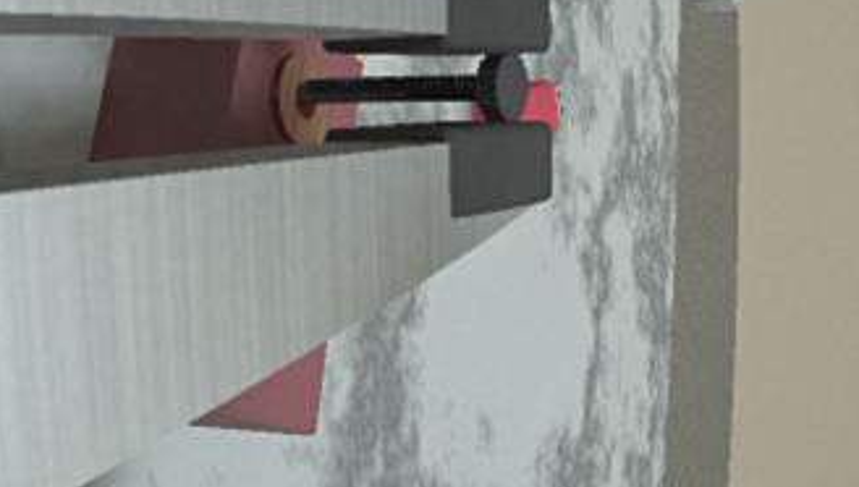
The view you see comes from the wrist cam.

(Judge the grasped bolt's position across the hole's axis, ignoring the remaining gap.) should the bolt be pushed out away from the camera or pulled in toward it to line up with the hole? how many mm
pushed out away from the camera, 3.9 mm
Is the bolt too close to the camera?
Yes.
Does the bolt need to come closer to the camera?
No.
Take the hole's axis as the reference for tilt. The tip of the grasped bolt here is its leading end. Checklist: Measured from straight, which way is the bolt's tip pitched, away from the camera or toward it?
The tip is pitched 6° away from the camera.
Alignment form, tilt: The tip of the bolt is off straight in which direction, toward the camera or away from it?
The tip is off straight by 6° away from the camera.
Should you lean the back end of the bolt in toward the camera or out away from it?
away
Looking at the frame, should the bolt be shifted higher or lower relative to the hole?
Lower
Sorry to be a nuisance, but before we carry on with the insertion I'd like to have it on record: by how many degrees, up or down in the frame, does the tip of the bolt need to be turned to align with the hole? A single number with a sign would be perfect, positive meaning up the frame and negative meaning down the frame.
-4°
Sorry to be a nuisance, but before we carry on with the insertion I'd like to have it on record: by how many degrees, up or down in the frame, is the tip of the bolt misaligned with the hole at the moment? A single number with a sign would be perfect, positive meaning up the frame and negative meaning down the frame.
+4°
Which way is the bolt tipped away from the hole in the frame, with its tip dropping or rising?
rising
